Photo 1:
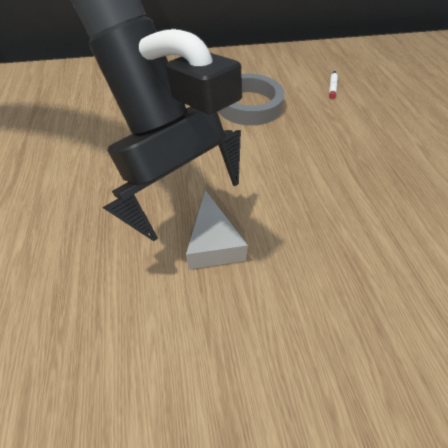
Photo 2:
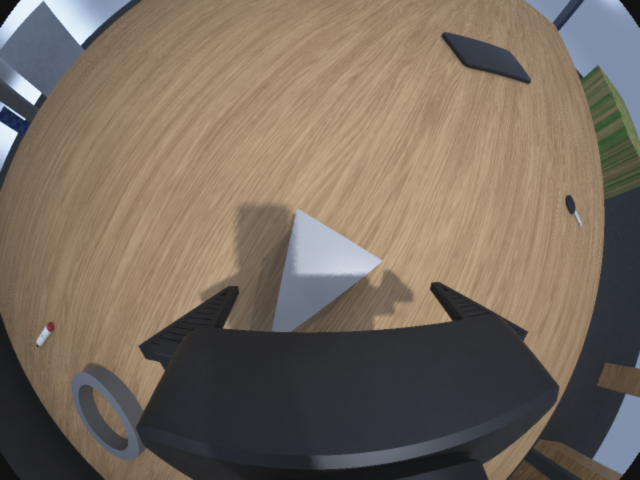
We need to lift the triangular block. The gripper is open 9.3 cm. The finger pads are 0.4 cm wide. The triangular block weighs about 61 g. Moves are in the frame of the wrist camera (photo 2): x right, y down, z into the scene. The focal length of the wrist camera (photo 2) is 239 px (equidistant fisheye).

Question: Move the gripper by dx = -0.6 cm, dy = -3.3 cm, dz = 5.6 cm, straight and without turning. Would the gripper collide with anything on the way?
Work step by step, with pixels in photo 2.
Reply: Path of the gripper's tip: (337, 290) to (323, 226)
Height above the table: 5.6 cm to 0.6 cm
Nothing is in the way.
Answer: No

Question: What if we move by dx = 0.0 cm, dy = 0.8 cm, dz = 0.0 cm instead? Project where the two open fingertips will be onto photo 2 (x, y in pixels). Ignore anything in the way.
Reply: (239, 306) and (429, 301)

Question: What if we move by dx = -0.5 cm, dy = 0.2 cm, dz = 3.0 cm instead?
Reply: (247, 282) and (401, 281)

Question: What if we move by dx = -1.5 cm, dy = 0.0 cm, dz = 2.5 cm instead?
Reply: (229, 279) and (388, 279)
